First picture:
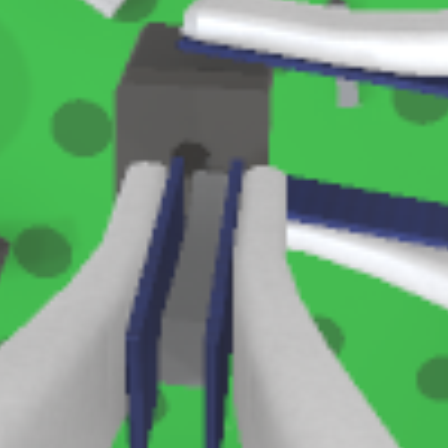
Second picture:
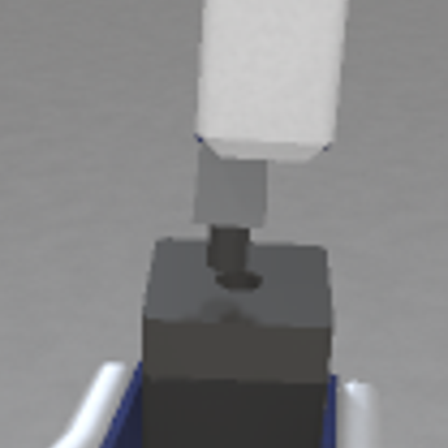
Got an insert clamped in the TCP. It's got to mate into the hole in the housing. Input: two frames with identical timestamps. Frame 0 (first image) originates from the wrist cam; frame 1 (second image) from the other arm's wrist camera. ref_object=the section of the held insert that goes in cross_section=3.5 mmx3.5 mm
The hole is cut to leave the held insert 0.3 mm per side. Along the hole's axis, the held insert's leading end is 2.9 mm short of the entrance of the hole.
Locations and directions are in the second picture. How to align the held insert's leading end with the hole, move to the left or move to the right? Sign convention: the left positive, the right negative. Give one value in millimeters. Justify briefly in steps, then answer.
Tip at x=227, y=264, hole at x=239, y=279
Gap along the axis ≈ 2.9 mm
Pushed straight in, it lands at x=225, y=294
Its miss has a component of 13.1 px to the left
Scale that way ≈ 11.1 px/mm
Offset = 13.1 / 11.1 = 1.2 mm
=> -1.2

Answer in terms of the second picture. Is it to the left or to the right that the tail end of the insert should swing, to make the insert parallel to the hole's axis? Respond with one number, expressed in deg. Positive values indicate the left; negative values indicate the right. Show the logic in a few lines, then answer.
Tip at x=227, y=264
10 mm back along its center line: x=233, y=157
If it were straight, that would be at x=232, y=158
The difference has a component of 1.0 px to the right
At about 11.83 px/mm, that's 1.0 / 11.83 = 0.1 mm
Its tail end leans asin(0.1 / 10) = 1° that way, so its tip points to the left
=> 1

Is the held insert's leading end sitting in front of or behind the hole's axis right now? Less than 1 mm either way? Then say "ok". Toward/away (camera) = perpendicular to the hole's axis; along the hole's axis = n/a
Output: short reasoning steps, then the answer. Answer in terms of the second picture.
The second picture: tip at x=227, y=264, hole at x=239, y=279
The first picture: tip at x=216, y=182, hole at x=190, y=160
Let g be the gap along the axis, d the offset away from the second picture's camera, and s the offset to the right in the second picture
s ≈ -1.2 mm
In the second picture it looks 1.3 mm out along the axis: 0.89 g + 0.45 d = 1.3
In the first picture it looks 3.1 mm across the axis (right is positive): -0.99 d - 0.17 s = 3.1
Solving: g = 2.9 mm, d = -2.9 mm
=> In front
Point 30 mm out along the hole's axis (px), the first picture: x=164, y=291
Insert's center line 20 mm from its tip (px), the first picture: x=201, y=266
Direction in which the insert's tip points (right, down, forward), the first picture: [-0.04, -0.31, 0.95]
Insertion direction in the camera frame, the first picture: [-0.05, -0.32, 0.95]
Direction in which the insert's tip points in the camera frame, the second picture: [-0.11, 0.90, 0.43]
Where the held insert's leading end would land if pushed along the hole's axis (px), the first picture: x=218, y=171

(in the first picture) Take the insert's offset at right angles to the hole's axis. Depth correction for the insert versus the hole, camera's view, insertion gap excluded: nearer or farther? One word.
nearer
